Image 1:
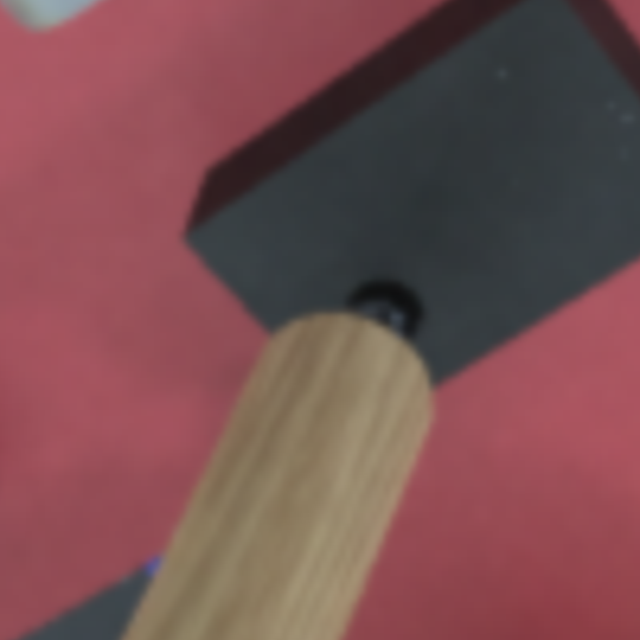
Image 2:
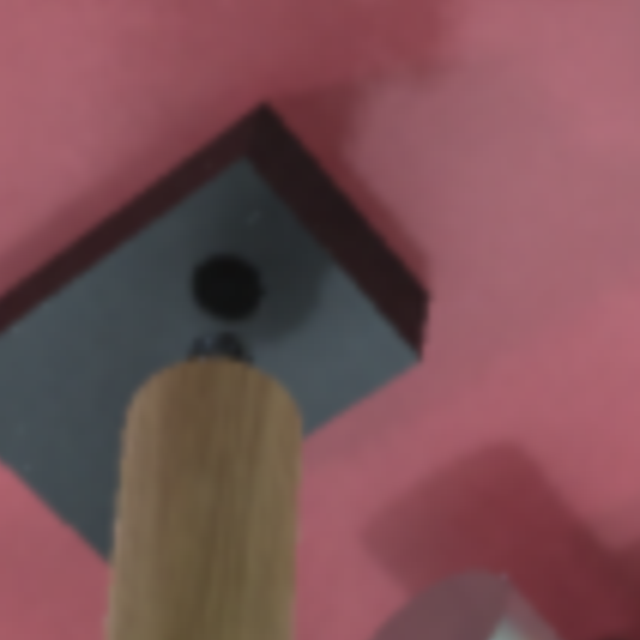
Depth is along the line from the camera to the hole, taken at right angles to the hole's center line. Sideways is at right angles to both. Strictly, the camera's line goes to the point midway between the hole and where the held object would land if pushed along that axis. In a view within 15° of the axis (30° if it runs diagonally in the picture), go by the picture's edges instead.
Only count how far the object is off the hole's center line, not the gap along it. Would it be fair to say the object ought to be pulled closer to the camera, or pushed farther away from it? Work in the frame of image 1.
pushed
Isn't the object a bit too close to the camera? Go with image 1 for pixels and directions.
Yes
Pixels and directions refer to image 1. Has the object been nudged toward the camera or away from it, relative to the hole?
Toward it
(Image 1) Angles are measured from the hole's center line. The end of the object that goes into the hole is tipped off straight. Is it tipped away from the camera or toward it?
away
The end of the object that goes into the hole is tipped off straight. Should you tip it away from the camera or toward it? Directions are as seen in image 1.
toward
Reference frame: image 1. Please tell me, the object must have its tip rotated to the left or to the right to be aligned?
To the left.
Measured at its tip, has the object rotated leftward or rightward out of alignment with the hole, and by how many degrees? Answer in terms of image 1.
Rightward, 7°
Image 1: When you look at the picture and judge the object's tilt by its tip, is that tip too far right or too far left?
The tip is too far right.
